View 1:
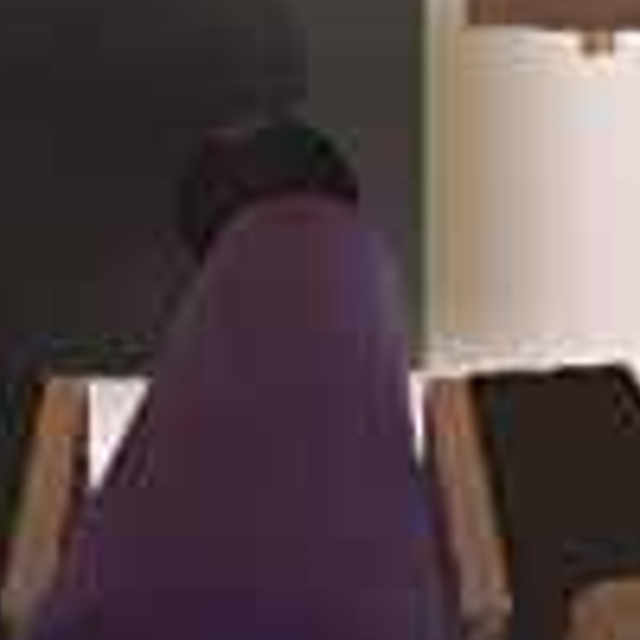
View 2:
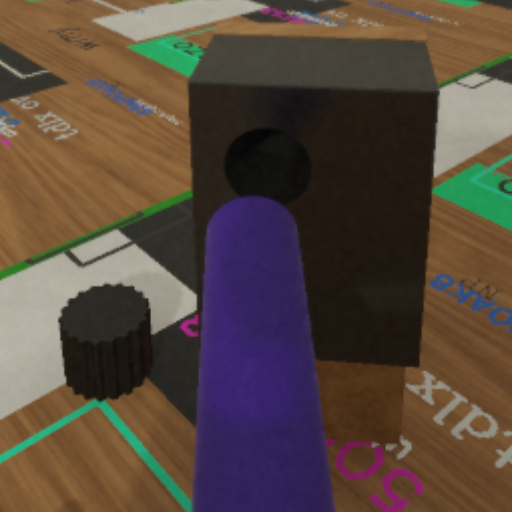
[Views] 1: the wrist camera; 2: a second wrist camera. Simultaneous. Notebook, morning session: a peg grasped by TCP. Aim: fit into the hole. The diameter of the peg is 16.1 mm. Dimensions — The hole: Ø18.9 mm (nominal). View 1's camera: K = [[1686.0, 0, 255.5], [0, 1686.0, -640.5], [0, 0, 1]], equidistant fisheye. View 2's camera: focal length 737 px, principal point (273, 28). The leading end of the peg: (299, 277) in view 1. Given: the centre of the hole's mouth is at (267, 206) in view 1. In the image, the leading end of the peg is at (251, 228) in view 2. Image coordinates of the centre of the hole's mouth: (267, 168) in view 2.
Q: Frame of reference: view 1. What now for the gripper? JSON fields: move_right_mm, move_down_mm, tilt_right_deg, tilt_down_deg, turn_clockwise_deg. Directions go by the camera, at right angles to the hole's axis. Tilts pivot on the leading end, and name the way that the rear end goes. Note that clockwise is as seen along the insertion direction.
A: {"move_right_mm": 0.0, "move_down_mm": -1.9, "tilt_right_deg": 9, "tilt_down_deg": 2, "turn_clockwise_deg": 0}
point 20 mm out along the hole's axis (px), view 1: (292, 244)
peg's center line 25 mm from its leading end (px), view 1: (290, 338)
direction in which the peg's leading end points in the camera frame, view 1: [0.05, 0.35, 0.94]
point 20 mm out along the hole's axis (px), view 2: (255, 220)
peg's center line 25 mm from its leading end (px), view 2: (255, 330)
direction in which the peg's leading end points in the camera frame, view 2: [-0.05, -0.35, 0.94]
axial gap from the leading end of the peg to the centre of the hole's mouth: 0.0256 m
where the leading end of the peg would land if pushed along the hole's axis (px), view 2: (267, 160)
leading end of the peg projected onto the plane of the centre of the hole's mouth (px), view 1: (267, 224)
